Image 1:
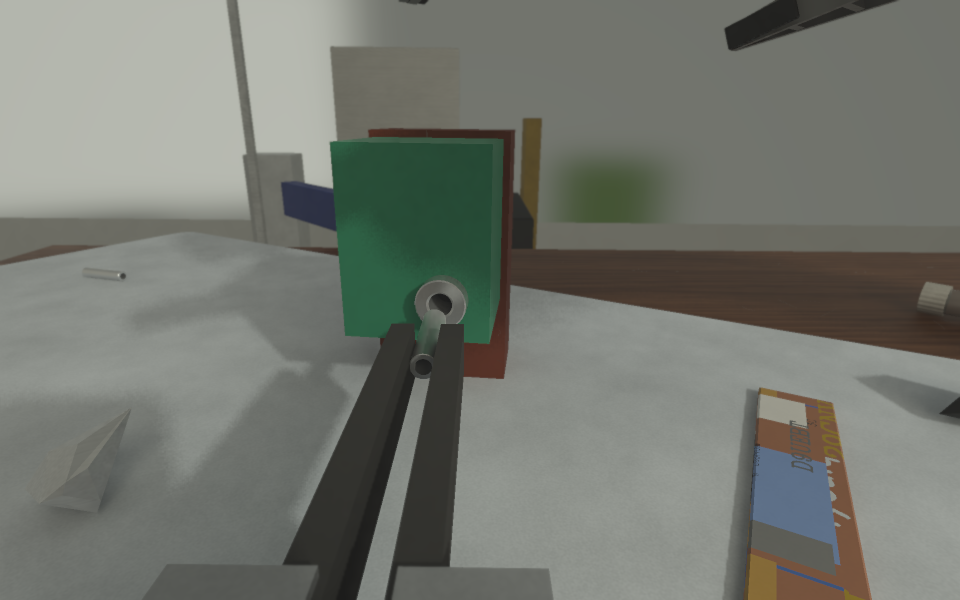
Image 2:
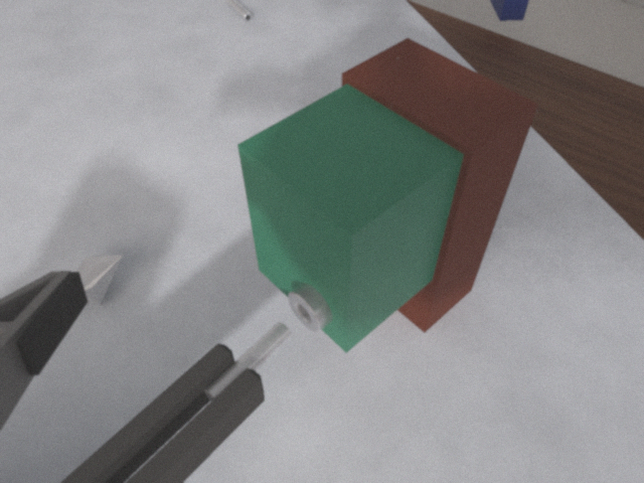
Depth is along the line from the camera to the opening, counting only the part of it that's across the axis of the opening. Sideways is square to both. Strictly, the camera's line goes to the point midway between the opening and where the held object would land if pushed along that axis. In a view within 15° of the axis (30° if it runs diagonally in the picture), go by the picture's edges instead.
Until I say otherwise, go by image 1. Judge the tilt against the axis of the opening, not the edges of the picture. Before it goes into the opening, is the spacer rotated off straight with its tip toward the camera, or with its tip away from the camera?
It's rotated with its tip away from the camera.
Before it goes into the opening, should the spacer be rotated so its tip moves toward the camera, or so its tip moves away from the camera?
It should be rotated so its tip moves toward the camera.
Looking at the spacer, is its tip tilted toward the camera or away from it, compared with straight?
away
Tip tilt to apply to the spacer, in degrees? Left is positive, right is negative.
-5°
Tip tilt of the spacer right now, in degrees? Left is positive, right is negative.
+5°
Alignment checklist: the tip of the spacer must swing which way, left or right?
right
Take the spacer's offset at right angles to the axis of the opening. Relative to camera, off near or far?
Far
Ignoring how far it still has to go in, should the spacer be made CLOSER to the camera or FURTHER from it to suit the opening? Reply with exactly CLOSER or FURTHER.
CLOSER
